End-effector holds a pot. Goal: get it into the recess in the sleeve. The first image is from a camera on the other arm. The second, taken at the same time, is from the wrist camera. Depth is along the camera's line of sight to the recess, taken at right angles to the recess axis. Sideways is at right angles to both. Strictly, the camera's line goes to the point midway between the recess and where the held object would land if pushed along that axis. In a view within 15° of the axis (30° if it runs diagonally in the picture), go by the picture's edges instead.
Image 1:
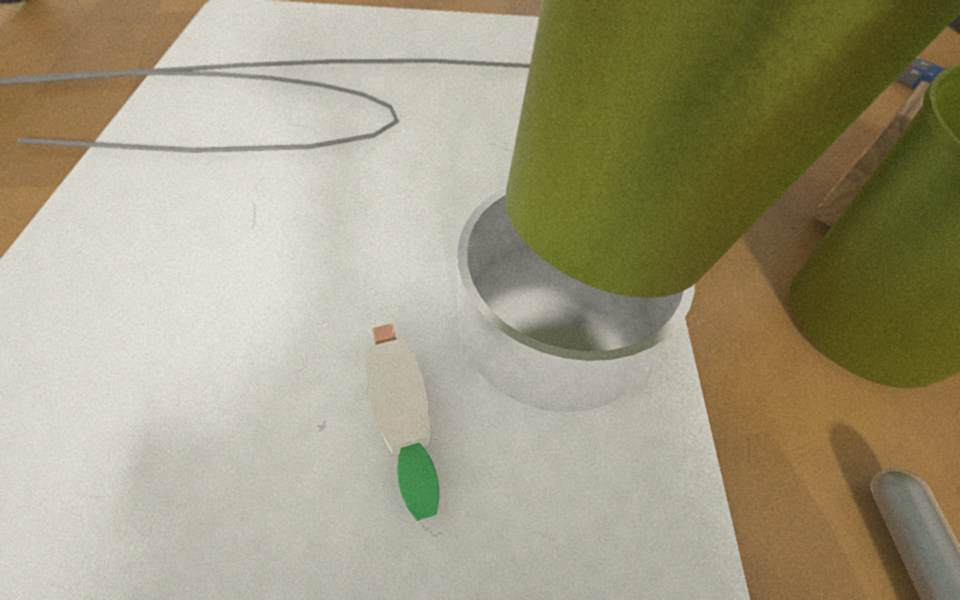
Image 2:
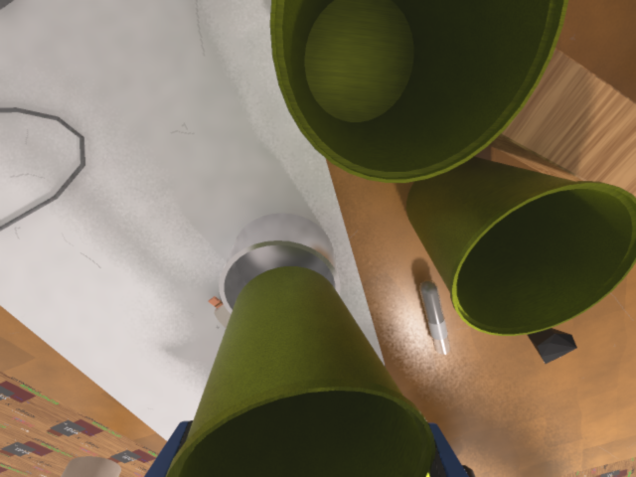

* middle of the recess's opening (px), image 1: (575, 255)
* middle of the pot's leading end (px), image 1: (607, 217)
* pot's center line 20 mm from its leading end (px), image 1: (645, 144)
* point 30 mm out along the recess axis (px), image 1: (602, 166)
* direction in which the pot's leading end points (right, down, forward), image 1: [-0.20, 0.64, 0.74]
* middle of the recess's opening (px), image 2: (280, 292)
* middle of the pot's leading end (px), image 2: (288, 314)
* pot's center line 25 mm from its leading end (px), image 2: (292, 352)
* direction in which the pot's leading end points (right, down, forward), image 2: [-0.17, -0.34, 0.92]
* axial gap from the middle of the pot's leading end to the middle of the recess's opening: 15.9 mm
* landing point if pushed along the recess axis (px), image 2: (289, 291)
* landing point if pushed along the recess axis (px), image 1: (592, 260)

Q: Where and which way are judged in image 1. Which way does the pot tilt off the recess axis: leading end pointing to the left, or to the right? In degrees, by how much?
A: 7 deg left

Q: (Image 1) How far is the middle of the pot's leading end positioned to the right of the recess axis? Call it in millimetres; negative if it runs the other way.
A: 4.6

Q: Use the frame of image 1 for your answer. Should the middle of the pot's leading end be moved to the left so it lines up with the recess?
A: yes

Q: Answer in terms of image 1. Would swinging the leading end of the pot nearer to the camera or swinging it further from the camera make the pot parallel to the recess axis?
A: further

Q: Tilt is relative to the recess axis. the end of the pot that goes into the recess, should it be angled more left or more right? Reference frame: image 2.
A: right

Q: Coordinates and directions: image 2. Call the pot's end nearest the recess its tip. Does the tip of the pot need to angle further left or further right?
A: Further right

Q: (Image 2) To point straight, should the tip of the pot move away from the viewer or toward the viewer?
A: toward

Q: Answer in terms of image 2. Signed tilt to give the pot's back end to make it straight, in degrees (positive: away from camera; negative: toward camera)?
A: +10°
